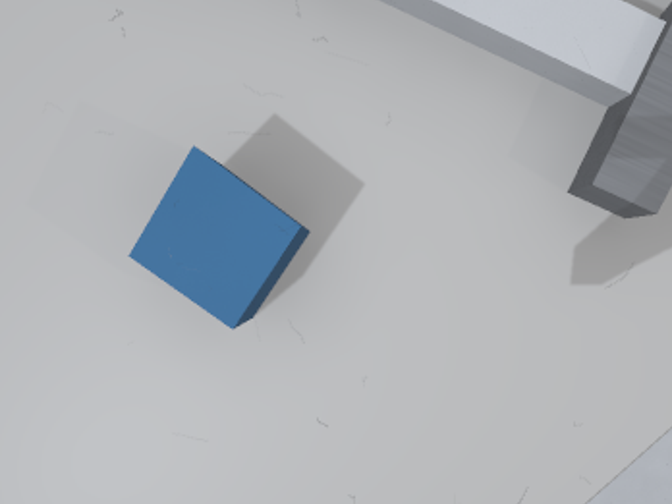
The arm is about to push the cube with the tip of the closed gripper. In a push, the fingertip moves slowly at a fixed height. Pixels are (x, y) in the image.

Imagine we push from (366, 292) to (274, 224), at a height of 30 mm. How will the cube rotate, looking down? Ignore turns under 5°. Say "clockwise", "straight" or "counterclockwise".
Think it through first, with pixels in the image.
In the image, it goes mostly left.
The center of mass is at (227, 242). Projected to the push's height, it's at (220, 242).
The push's line passes above the center of mass.
Pushing left, above the center of mass, turns it counterclockwise.
Answer: counterclockwise
